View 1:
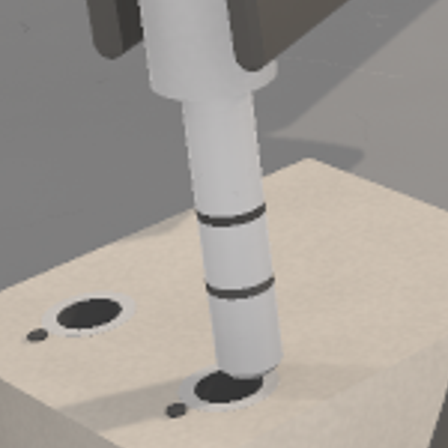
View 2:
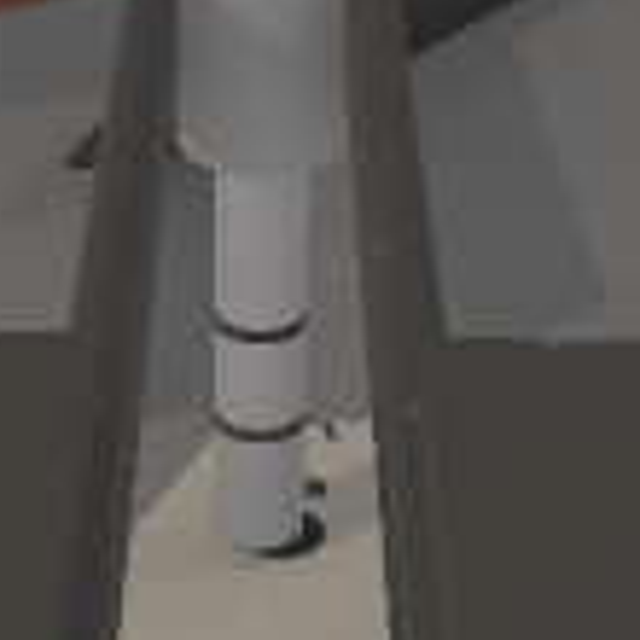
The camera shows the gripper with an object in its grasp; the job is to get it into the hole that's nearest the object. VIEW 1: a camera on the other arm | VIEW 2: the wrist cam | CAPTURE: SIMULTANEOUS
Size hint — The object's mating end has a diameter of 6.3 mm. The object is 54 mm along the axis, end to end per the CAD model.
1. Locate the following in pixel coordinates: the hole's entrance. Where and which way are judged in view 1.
(228, 385)
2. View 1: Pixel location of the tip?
(251, 367)
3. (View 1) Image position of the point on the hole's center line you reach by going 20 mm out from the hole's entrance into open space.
(200, 198)
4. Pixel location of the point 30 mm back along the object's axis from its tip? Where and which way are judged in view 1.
(214, 77)
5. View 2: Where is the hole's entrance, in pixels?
(280, 532)
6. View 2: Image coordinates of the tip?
(258, 532)
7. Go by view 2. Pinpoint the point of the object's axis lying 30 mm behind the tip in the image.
(260, 139)
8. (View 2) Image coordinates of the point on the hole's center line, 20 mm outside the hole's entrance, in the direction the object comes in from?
(283, 274)
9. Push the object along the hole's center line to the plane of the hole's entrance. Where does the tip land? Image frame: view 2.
(258, 547)
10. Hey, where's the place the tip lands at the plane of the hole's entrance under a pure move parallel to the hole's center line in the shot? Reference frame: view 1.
(252, 378)
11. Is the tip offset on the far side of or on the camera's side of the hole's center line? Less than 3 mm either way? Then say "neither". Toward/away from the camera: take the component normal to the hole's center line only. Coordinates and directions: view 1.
neither
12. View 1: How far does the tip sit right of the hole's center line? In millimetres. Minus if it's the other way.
2.3
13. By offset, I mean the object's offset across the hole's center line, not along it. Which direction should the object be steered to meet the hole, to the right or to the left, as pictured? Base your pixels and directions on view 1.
It should be steered to the left.
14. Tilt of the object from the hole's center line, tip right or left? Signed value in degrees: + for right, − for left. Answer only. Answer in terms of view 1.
-1
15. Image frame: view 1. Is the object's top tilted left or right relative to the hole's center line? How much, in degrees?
Right, 1 degree
